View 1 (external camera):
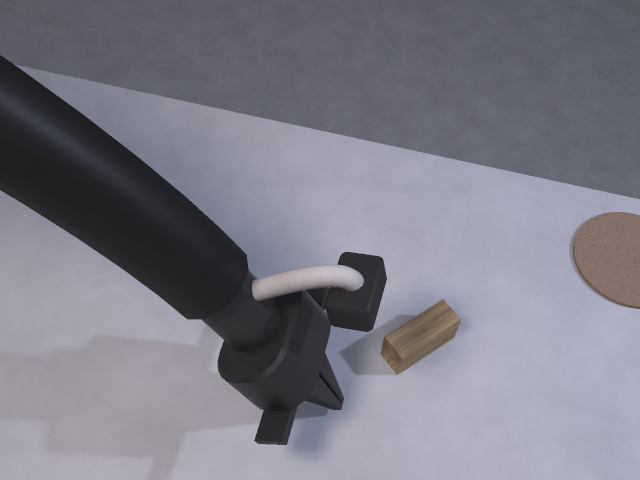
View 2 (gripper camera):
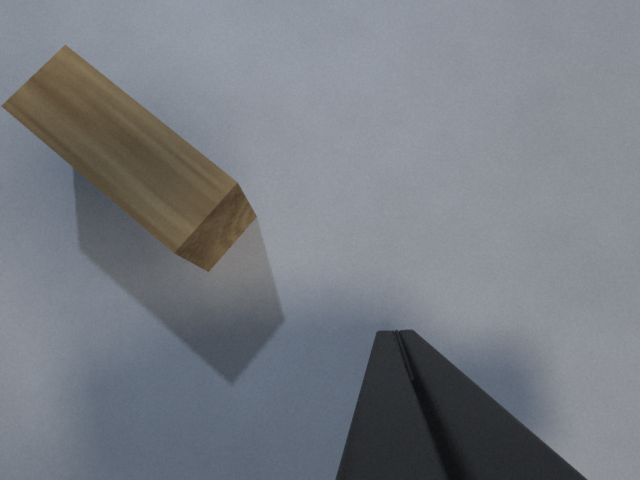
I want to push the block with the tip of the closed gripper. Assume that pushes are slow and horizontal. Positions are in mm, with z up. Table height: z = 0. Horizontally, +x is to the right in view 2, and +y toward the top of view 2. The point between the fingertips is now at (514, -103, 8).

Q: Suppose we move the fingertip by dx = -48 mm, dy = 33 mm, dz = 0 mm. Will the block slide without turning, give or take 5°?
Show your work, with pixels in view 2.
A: The push goes from (394, 340) to (223, 224).
In view 2, it goes mostly left.
The center of mass is at (142, 167). Projected to the push's height, it's at (153, 176).
The push's line passes through the center of mass.
Pushing left, through the center of mass, slides it with almost no turn.
Answer: Yes

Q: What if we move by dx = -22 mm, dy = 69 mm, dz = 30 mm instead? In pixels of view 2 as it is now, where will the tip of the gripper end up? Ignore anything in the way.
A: (311, 47)
